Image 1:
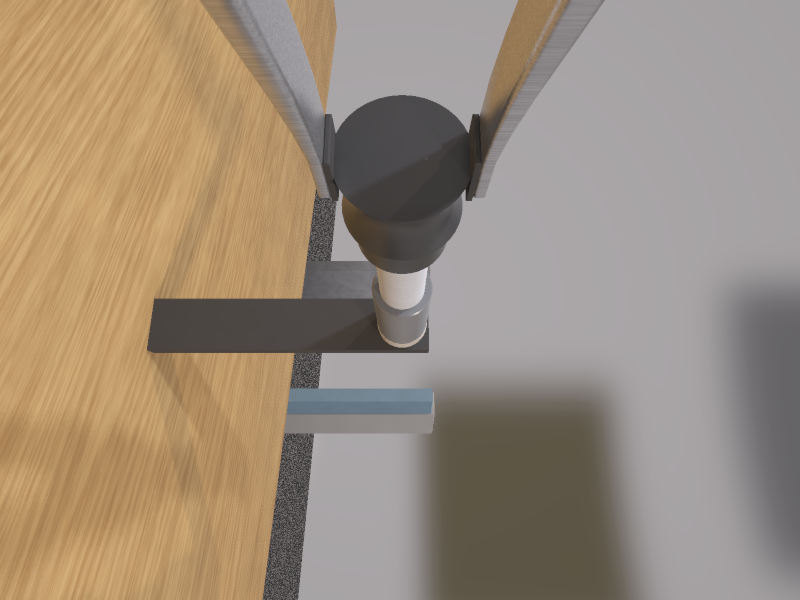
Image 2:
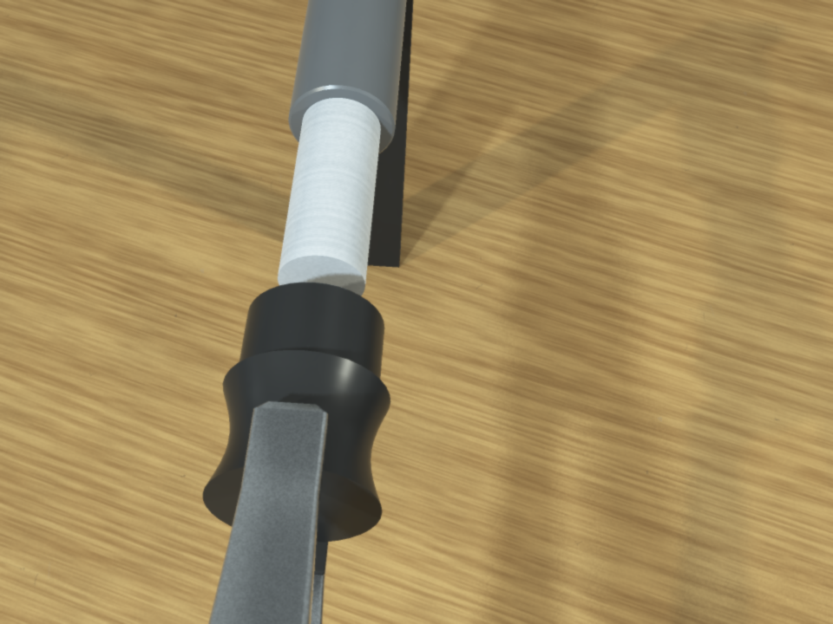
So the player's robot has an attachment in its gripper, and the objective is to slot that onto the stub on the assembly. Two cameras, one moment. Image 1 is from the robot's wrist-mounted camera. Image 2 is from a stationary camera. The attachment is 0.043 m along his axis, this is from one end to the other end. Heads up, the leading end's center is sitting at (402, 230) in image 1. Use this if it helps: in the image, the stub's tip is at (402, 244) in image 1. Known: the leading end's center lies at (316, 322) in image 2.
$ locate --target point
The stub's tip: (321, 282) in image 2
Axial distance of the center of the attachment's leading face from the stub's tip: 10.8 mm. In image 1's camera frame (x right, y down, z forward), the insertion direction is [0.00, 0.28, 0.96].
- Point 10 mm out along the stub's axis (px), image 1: (402, 231)
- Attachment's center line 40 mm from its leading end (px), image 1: (402, 163)
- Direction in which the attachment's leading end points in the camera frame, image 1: [0.00, 0.28, 0.96]
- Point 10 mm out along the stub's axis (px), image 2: (316, 319)
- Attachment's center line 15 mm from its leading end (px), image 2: (308, 381)
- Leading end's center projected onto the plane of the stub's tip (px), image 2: (321, 282)
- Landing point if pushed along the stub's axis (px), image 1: (402, 244)
